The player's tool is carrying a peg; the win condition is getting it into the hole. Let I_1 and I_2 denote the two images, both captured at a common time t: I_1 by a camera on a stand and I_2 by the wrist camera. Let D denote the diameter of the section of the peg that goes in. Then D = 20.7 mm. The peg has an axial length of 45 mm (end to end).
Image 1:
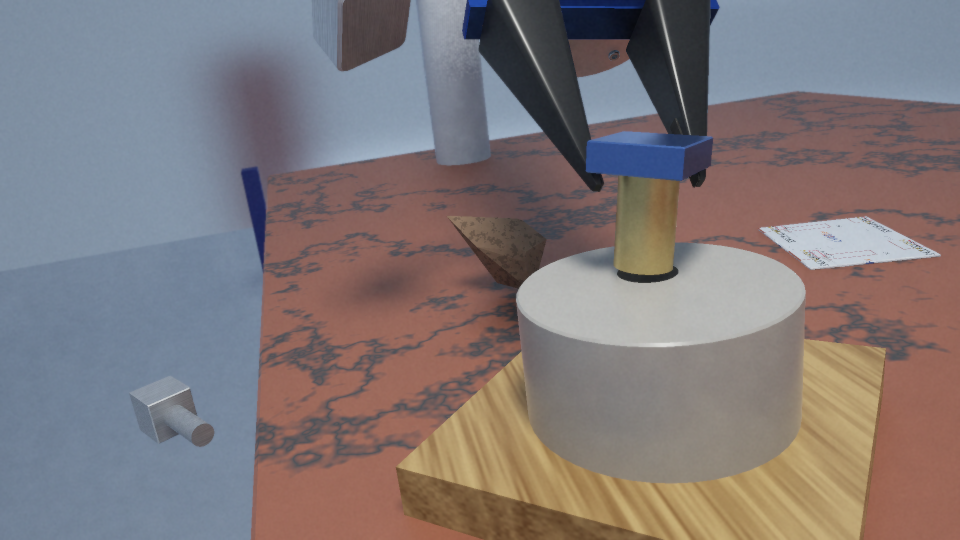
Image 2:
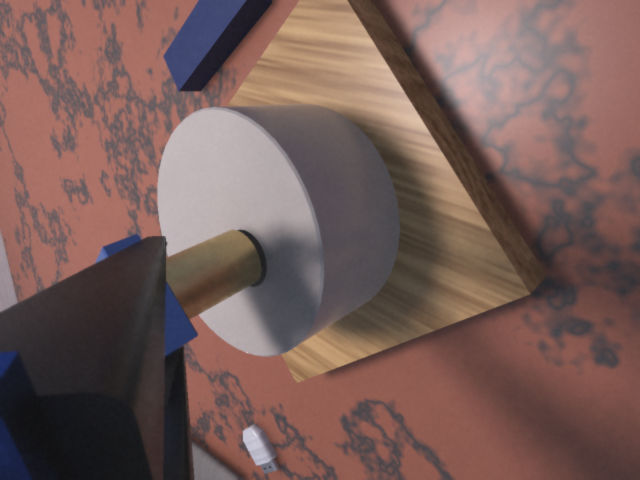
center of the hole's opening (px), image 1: (647, 272)
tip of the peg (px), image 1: (642, 266)
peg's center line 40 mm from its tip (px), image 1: (650, 153)
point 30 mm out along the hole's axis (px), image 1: (643, 190)
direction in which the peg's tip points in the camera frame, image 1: [0.00, 0.96, 0.29]
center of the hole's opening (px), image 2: (246, 258)
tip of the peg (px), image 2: (241, 257)
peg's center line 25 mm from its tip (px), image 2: (180, 287)
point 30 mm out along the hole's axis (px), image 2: (171, 285)
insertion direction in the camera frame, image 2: [0.65, -0.25, 0.72]
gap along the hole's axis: 2.5 mm
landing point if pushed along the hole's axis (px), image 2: (246, 255)
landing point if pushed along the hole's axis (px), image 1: (643, 272)
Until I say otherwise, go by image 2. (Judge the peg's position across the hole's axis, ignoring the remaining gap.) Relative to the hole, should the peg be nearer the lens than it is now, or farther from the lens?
Farther
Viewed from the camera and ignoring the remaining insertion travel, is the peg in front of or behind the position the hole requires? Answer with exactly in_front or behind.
in_front
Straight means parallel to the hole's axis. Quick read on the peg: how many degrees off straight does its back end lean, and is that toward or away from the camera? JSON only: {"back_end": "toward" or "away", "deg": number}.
{"back_end": "away", "deg": 4}
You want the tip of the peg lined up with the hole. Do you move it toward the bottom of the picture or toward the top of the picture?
down
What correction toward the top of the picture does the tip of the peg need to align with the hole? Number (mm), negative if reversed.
-1.1
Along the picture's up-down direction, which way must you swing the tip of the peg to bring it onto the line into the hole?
Downward
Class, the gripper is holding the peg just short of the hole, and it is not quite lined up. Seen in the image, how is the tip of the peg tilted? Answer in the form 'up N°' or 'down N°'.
up 6°
